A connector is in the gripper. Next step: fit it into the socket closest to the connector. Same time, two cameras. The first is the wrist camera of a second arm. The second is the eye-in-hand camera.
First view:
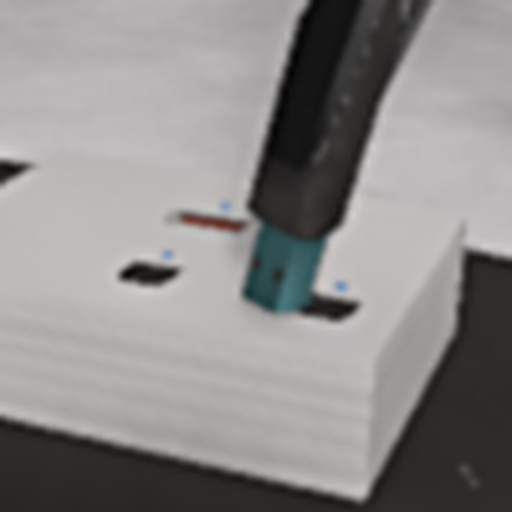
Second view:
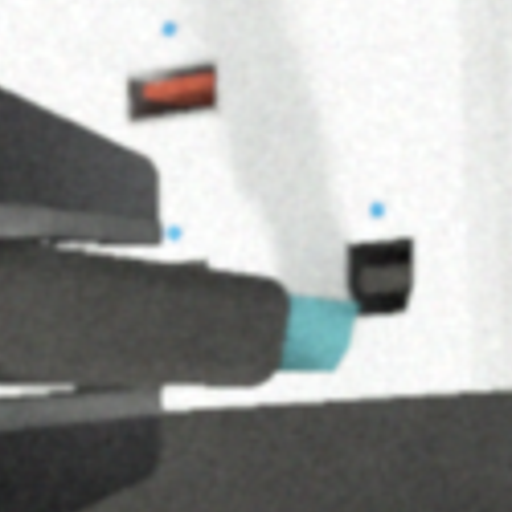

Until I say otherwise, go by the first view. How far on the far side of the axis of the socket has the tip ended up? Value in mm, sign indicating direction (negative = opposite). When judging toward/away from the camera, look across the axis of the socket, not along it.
-3.1
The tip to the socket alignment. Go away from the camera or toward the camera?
Away
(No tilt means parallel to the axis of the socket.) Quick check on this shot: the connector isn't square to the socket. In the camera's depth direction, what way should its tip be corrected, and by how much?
Toward the camera, 3°
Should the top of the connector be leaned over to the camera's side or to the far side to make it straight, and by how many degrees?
To the far side, 3 degrees.
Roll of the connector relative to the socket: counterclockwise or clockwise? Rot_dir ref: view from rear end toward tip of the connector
Clockwise
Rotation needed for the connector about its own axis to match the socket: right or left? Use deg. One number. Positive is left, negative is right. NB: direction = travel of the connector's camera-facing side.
-11
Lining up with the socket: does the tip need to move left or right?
Right
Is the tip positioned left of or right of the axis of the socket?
Left
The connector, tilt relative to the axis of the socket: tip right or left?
Left
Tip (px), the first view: (271, 299)
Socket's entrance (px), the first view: (326, 307)
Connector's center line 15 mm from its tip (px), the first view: (299, 198)
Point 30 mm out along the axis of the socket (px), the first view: (340, 92)
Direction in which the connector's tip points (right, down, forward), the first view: [-0.28, 0.79, 0.55]
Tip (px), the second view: (316, 334)
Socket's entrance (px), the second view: (381, 277)
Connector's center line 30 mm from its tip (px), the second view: (66, 315)
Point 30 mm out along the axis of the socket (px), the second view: (82, 256)
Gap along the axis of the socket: 2.2 mm
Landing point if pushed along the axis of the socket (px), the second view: (334, 334)
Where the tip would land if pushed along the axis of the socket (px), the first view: (270, 314)
